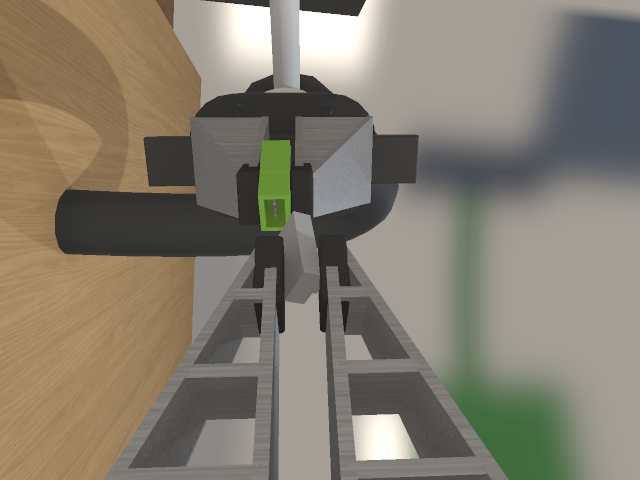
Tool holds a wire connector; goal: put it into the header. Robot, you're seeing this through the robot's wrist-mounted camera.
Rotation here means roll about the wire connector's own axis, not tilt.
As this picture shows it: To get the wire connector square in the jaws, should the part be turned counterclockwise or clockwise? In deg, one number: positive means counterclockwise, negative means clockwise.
26
